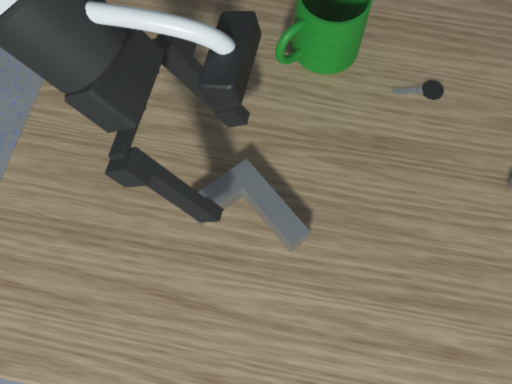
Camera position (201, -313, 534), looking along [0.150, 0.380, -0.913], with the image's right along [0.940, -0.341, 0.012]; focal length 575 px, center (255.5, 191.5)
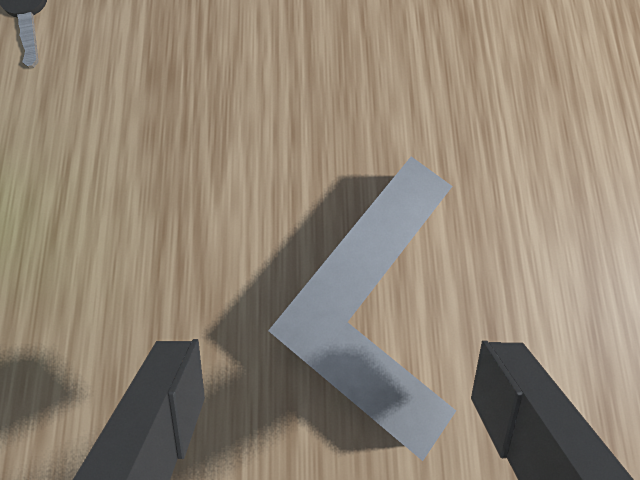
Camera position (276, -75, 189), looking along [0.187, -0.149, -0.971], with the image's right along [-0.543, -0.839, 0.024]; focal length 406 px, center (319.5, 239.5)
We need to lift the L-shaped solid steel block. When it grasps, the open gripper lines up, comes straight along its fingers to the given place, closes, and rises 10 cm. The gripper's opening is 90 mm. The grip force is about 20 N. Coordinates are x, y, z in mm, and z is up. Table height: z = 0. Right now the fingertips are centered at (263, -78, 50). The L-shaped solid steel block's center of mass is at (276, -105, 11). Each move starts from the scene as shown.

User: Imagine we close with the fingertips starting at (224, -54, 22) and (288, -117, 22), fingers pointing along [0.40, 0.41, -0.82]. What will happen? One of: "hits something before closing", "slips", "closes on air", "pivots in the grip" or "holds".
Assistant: hits something before closing

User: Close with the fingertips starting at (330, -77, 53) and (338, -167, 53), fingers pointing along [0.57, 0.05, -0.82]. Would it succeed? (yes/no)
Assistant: no

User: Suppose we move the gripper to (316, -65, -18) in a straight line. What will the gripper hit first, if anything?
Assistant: The L-shaped solid steel block

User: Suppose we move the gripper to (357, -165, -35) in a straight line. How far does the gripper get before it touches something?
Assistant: About 79 mm
